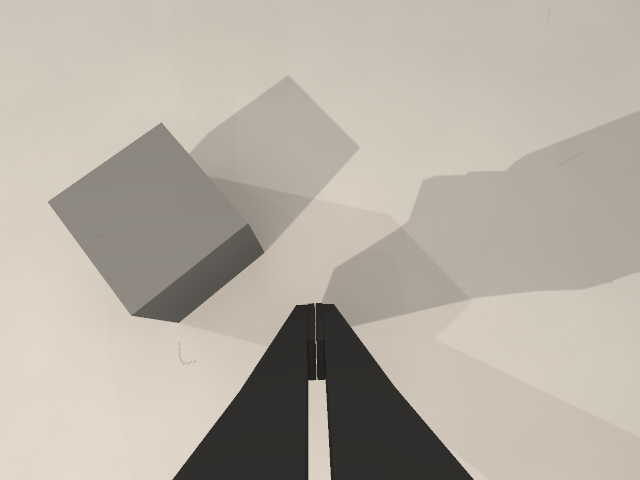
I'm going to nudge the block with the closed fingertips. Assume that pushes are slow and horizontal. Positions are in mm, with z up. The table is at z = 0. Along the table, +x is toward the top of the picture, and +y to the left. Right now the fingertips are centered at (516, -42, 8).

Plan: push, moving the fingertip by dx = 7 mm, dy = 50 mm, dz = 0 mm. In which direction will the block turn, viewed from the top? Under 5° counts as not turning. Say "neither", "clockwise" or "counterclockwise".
clockwise

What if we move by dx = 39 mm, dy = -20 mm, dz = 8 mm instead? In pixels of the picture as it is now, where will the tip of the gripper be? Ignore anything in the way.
(372, 206)

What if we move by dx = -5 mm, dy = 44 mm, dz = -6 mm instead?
(192, 336)

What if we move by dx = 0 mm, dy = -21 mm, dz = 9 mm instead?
(380, 320)
